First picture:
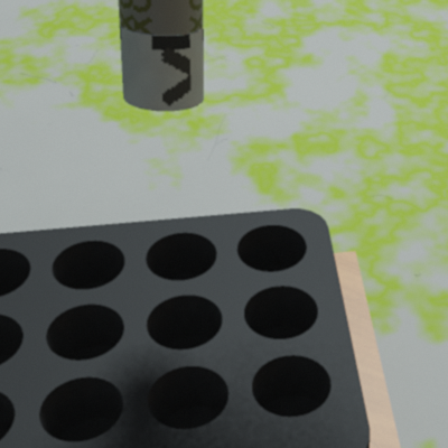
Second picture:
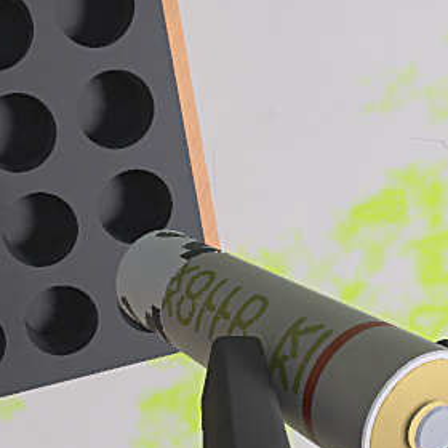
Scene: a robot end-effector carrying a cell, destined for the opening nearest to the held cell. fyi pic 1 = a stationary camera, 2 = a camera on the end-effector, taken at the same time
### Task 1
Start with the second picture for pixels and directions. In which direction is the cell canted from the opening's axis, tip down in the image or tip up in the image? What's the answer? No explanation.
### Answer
up
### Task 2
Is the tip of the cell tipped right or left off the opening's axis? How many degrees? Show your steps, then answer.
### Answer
Tip at (158, 276)
50 mm back along its center line: (427, 426)
If it were straight, that would be at (289, 426)
The difference has a component of 150.0 px right
At about 10.86 px/mm, that's 150.0 / 10.86 = 13.8 mm
Its rear end leans asin(13.8 / 50) = 16° that way, so its tip points left
So: 16° left
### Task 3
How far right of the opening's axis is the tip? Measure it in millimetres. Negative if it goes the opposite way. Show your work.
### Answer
Tip at (158, 276), opening at (135, 207)
Gap along the axis ≈ 43.8 mm
Pushed straight in, it lands at (109, 220)
Its miss has a component of 25.6 px left
Scale that way ≈ 4.92 px/mm
Offset = 25.6 / 4.92 = 5.2 mm
So: -5.2
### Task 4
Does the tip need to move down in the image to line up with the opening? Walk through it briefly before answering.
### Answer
Tip at (158, 276), opening at (135, 207)
Gap along the axis ≈ 43.8 mm
Pushed straight in, it lands at (109, 220)
Its miss has a component of 13.1 px down in the image
Scale that way ≈ 4.92 px/mm
Offset = 13.1 / 4.92 = 2.7 mm
So: no
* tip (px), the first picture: (164, 99)
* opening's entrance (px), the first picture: (181, 256)
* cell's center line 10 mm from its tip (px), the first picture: (162, 44)
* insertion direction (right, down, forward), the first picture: [-0.03, 0.70, 0.72]
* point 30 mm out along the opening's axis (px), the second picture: (171, 238)
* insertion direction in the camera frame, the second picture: [-0.11, -0.25, 0.96]
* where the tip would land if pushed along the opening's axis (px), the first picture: (189, 273)
